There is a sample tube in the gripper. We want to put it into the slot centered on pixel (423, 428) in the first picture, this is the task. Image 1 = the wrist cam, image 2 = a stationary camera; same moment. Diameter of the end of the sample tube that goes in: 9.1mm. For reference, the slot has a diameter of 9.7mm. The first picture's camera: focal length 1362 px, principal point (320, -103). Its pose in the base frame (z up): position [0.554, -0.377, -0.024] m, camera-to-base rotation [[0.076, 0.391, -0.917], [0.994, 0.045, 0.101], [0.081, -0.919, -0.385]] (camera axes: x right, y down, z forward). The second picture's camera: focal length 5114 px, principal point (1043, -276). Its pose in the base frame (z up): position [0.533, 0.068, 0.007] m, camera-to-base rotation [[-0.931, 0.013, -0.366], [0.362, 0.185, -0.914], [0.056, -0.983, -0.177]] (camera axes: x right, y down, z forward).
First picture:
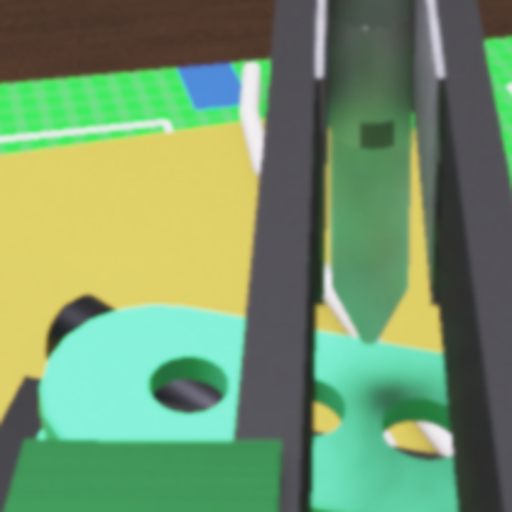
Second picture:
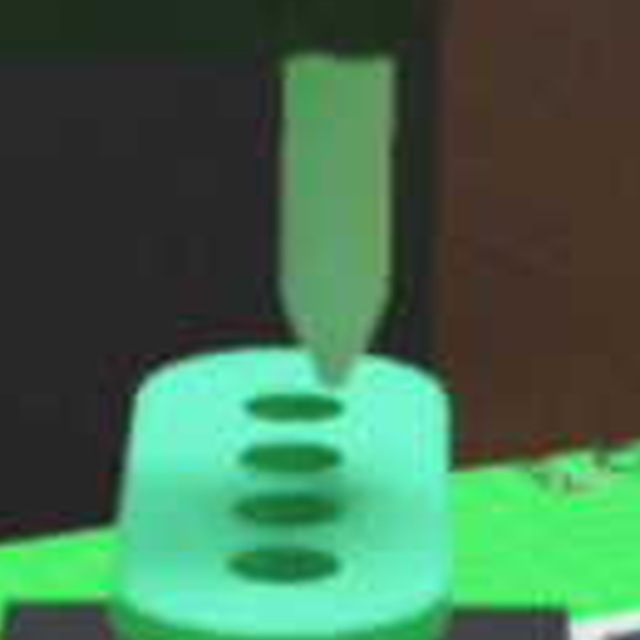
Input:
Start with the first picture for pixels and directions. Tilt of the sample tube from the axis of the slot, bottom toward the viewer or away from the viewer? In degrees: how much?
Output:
away, 1 degree
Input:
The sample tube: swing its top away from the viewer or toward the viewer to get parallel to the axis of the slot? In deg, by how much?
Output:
away, 1 degree
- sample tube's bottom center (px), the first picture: (369, 338)
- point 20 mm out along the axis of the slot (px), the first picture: (443, 290)
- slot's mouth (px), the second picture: (287, 509)
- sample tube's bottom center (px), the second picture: (333, 387)
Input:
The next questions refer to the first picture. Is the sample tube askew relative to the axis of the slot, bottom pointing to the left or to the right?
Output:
right
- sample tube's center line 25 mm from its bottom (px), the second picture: (337, 105)
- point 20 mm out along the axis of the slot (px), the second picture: (294, 286)
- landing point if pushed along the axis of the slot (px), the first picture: (362, 395)
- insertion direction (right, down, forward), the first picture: [-0.08, 0.92, 0.38]
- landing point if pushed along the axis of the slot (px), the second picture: (330, 481)
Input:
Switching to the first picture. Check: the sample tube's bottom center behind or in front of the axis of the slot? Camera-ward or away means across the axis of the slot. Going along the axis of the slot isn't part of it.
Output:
behind
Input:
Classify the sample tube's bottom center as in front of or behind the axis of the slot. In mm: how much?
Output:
behind, 4 mm
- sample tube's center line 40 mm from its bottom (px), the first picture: (371, 39)
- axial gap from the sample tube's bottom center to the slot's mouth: 9 mm
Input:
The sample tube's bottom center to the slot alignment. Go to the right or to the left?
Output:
right
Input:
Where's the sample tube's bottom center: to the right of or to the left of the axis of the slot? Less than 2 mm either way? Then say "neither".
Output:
left
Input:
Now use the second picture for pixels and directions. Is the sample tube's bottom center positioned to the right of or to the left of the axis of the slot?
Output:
right
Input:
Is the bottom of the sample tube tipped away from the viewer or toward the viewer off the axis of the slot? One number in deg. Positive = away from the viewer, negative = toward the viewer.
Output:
-5
